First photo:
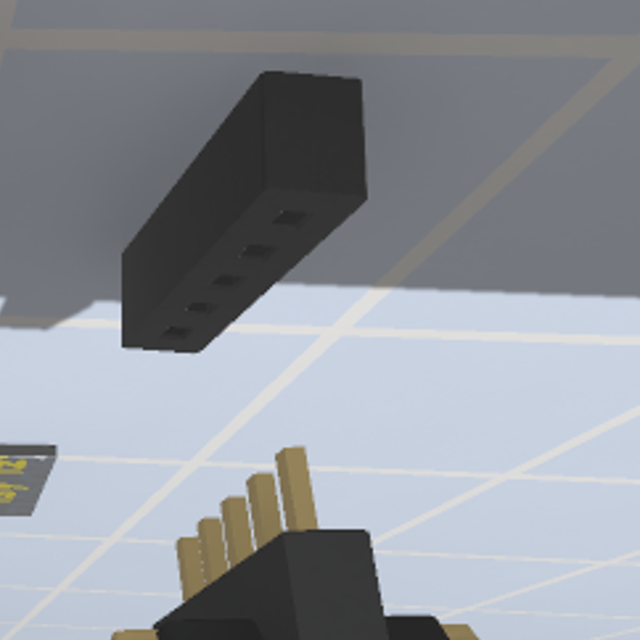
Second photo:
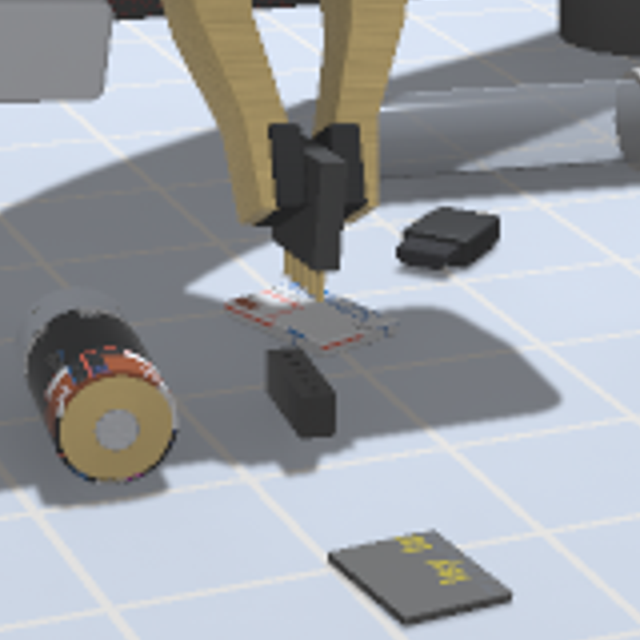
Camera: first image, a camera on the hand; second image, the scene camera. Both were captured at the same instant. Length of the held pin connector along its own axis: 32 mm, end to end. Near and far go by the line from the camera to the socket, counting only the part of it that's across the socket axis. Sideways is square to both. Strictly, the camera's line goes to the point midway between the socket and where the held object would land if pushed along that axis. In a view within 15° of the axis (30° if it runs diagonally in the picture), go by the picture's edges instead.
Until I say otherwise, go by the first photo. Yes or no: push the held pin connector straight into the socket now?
No. Swing the held pin connector's rear end 6.1° left and 2.2° away from the camera, pivoting on its leading end. Twist it 3.6° clockwise, as seen from its rear end. Then push it straight in.
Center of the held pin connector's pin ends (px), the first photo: [232, 499]
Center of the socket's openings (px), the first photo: [227, 283]
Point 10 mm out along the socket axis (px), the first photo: [229, 390]
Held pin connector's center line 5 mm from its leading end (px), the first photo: [240, 556]
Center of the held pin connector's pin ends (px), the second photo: [302, 288]
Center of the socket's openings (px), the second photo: [300, 371]
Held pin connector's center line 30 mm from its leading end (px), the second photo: [312, 155]
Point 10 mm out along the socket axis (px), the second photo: [301, 329]
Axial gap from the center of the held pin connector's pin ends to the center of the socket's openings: 0.0199 m
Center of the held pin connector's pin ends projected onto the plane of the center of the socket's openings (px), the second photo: [301, 371]
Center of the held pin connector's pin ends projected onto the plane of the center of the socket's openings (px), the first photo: [228, 283]
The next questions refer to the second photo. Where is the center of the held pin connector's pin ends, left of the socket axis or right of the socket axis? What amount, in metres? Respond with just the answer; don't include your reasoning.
Right, 0.0001 m
